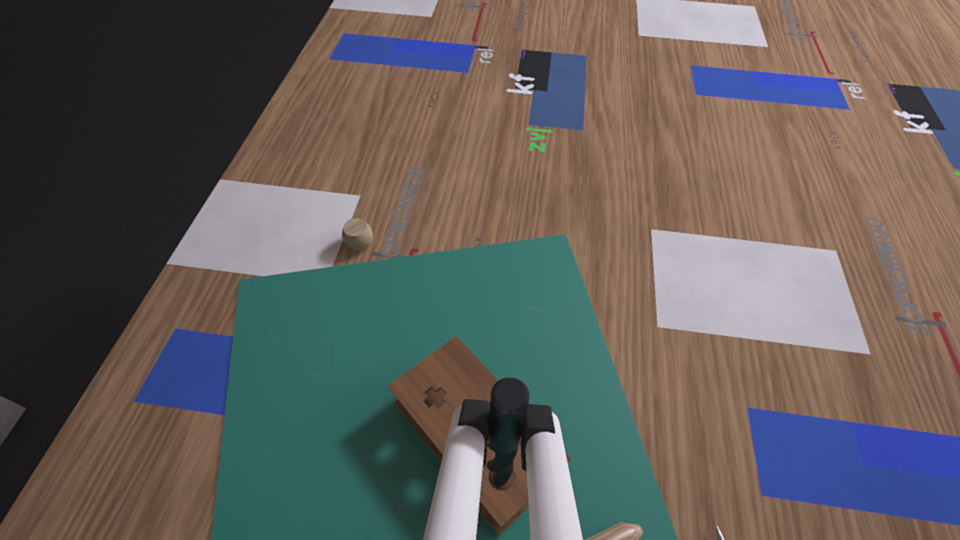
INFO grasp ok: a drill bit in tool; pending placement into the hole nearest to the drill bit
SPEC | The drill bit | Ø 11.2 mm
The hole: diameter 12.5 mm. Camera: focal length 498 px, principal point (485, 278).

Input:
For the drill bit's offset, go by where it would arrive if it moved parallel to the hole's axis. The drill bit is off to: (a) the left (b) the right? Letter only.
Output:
a
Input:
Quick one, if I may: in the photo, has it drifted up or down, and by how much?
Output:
Down, 2.8 mm
